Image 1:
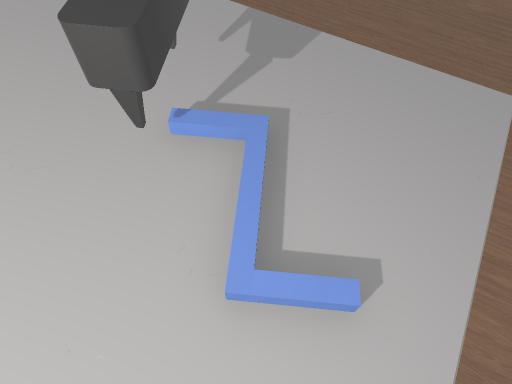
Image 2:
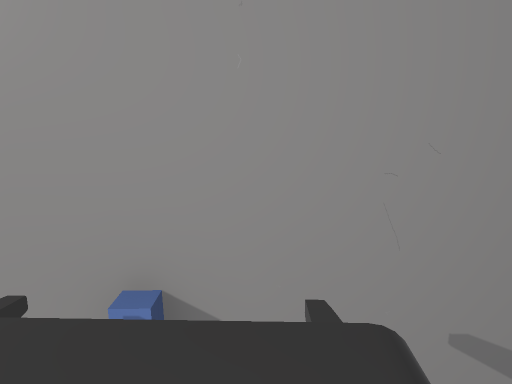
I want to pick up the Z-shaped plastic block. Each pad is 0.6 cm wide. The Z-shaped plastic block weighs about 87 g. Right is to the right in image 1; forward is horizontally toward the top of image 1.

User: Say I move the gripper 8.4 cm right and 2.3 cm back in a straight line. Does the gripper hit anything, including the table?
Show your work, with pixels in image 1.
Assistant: Path of the gripper's tip: (158, 82) to (248, 101)
Height above the table: 3.5 cm to 3.5 cm
Nothing is in the way.
Answer: No
